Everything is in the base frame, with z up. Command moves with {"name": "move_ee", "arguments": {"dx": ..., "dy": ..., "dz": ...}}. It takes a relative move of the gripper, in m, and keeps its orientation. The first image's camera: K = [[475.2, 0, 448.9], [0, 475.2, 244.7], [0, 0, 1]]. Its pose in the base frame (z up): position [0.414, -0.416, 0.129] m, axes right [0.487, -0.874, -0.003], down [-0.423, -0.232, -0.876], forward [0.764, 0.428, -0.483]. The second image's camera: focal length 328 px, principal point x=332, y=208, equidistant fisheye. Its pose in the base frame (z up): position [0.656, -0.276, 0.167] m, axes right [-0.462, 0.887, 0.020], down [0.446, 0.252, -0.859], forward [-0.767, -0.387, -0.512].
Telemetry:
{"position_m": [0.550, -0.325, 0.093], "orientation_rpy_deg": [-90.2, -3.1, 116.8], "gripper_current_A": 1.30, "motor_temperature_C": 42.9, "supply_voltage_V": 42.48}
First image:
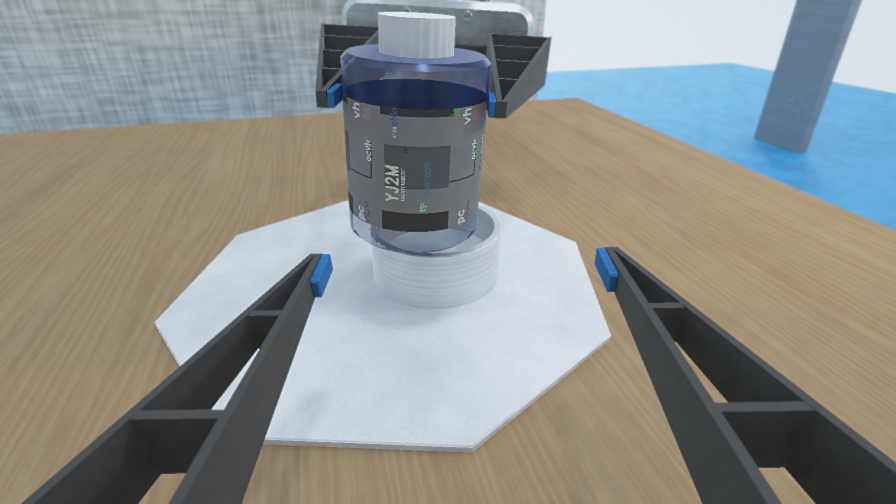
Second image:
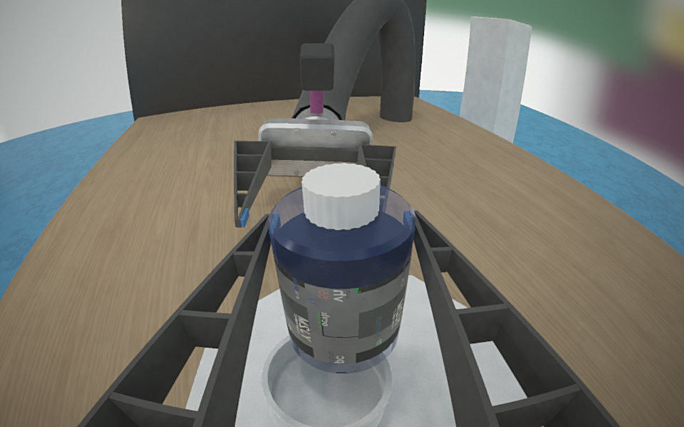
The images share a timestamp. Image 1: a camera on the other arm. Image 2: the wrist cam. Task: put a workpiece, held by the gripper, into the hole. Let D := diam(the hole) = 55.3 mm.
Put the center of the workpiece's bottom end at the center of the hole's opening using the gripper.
{"name": "move_ee", "arguments": {"dx": 0.021, "dy": 0.002, "dz": -0.010}}
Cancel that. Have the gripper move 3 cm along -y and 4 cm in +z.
{"name": "move_ee", "arguments": {"dx": 0.000, "dy": -0.030, "dz": 0.040}}
